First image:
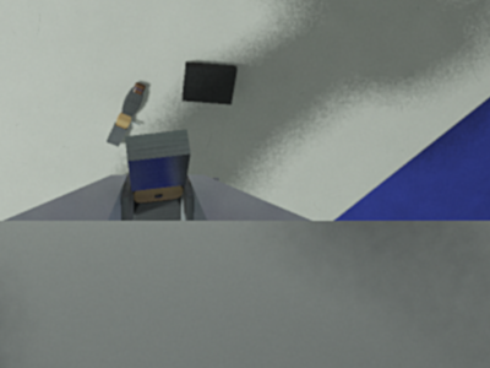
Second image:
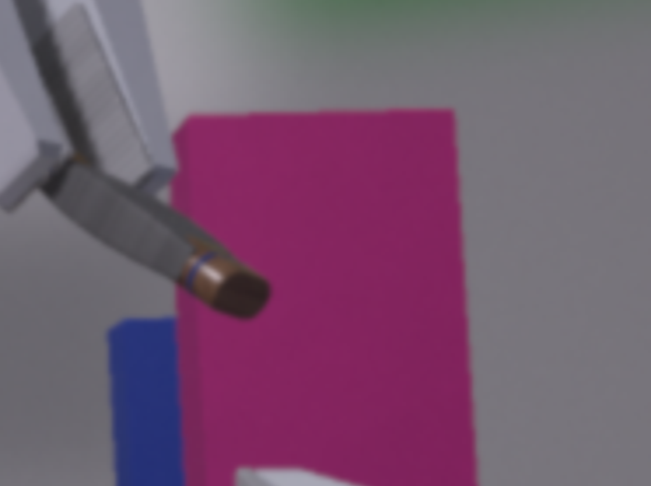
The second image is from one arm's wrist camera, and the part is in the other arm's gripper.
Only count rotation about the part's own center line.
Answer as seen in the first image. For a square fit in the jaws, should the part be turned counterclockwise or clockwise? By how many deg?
7 deg clockwise
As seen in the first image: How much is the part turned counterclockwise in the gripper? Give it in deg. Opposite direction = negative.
7
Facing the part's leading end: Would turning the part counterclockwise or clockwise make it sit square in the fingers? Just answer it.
counterclockwise
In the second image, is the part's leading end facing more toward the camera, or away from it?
toward
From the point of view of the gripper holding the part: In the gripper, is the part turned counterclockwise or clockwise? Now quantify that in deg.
7 deg counterclockwise
